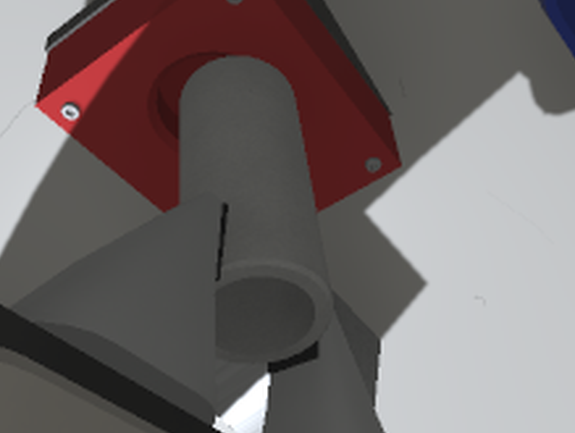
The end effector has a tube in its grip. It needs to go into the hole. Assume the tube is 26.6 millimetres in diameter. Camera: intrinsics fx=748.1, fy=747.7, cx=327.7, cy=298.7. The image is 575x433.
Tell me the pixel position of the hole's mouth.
[215, 111]

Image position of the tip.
[238, 109]

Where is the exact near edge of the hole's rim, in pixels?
[214, 59]

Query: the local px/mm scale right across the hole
4.4

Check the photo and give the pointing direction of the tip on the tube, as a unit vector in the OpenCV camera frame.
[-0.13, -0.72, 0.68]

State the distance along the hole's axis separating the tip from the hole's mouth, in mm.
1.0

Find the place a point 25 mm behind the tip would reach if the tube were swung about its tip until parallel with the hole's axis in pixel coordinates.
[241, 180]

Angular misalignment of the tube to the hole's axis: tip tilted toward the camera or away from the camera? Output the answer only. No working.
Away

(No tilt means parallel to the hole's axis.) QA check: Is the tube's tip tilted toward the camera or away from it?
The tip is tilted 3° away from the camera.

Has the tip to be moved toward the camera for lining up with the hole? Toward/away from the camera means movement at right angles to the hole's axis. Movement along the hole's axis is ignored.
No

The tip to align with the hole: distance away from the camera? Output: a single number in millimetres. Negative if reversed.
+1.4
